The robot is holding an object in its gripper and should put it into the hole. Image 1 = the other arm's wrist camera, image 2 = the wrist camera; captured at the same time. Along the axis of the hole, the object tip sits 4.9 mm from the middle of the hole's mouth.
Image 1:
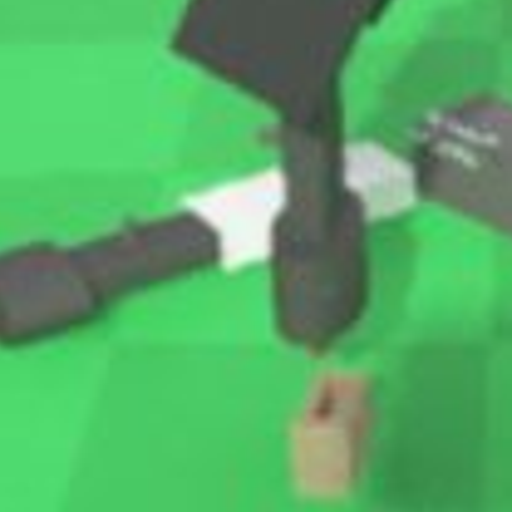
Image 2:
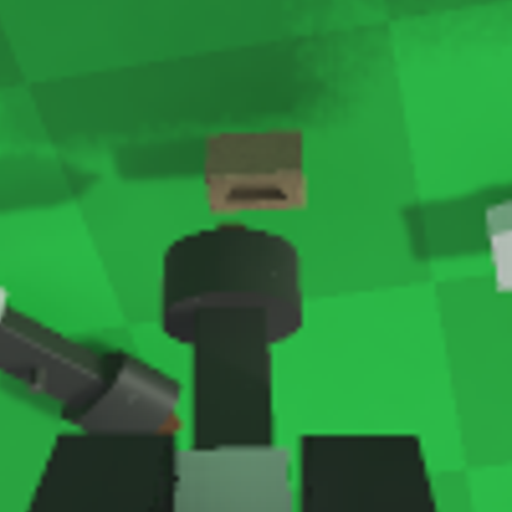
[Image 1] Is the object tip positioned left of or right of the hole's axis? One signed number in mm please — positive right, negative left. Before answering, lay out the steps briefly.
Tip at (324, 349), hole at (331, 399)
Gap along the axis ≈ 4.9 mm
Pushed straight in, it lands at (326, 383)
Its miss has a component of 4.5 px left
Scale that way ≈ 8.02 px/mm
Offset = 4.5 / 8.02 = 0.6 mm
Final answer: -0.6
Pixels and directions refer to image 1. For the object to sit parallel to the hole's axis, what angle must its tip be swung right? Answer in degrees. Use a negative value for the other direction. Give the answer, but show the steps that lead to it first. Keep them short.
Tip at (324, 349)
30 mm back along its center line: (312, 134)
If it were straight, that would be at (309, 130)
The difference has a component of 3.1 px right
At about 8.63 px/mm, that's 3.1 / 8.63 = 0.4 mm
Its tail end leans asin(0.4 / 30) = 1° that way, so its tip points left
Final answer: 1
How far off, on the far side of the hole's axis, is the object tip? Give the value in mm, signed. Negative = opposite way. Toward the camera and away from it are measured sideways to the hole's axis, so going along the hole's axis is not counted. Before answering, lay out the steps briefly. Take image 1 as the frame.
Image 1: tip at (324, 349), hole at (331, 399)
Image 2: tip at (230, 226), hole at (255, 194)
Let g be the gap along the axis, d the offset away from image 1's camera, and s the offset to the right in image 1
s ≈ -0.6 mm
In image 1 it looks 6.2 mm out along the axis: 0.84 g + 0.54 d = 6.2
In image 2 it looks -3.4 mm across the axis (right is positive): -0.94 d - 0.34 s = -3.4
Solving: g = 4.9 mm, d = 3.8 mm
Final answer: 3.8
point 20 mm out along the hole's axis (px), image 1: (322, 258)
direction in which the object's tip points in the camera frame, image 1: [0.01, 0.81, 0.58]
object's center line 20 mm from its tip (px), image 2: (231, 330)
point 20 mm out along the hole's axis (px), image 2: (253, 296)
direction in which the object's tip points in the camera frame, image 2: [-0.02, -0.62, 0.78]
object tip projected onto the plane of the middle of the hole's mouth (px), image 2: (231, 203)
